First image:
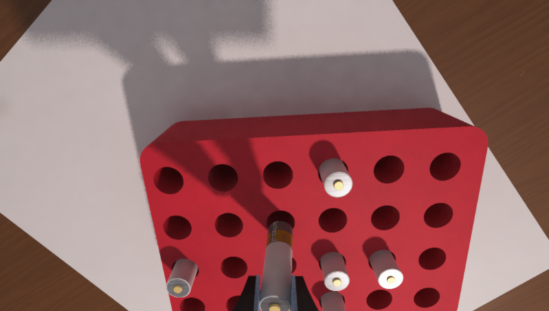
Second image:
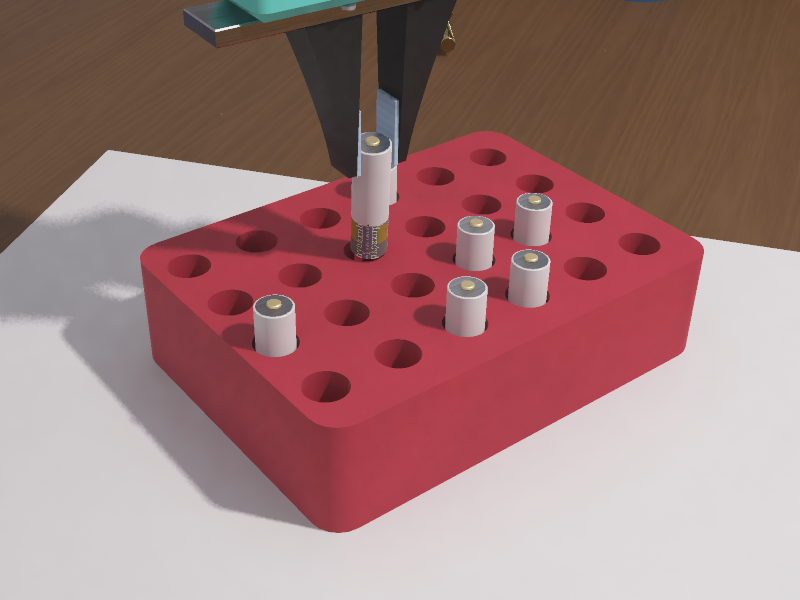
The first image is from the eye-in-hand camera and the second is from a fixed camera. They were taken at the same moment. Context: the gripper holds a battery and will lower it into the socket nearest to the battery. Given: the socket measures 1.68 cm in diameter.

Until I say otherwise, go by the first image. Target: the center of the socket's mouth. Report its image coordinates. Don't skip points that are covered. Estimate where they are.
(280, 222)
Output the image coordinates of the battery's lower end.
(280, 230)
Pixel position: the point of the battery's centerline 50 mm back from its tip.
(274, 307)
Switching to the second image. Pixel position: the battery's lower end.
(368, 247)
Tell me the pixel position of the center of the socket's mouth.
(364, 250)
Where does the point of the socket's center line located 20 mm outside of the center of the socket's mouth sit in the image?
(364, 206)
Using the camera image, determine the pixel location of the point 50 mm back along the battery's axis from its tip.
(372, 142)
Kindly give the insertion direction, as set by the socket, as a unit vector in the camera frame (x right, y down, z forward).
[-0.02, 0.82, 0.57]
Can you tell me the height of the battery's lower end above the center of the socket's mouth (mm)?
3 mm
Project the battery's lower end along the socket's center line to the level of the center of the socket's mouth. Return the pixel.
(368, 253)
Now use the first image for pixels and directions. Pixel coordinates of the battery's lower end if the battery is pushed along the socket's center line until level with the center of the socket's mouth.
(280, 227)
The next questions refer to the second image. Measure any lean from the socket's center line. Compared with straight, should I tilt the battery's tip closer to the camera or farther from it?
Closer to the camera.
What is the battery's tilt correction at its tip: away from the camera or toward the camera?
The tip needs 9° toward the camera.
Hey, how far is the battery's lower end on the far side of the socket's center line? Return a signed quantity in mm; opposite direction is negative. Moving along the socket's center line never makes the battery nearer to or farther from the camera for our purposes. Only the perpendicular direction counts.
-3
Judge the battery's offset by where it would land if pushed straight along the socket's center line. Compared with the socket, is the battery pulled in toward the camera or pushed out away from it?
Pulled in
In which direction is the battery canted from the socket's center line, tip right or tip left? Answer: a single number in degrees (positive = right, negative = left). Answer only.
-1
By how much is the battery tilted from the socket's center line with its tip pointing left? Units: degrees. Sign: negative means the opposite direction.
+1
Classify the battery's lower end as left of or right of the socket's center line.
Right
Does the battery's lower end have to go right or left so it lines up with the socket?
Left
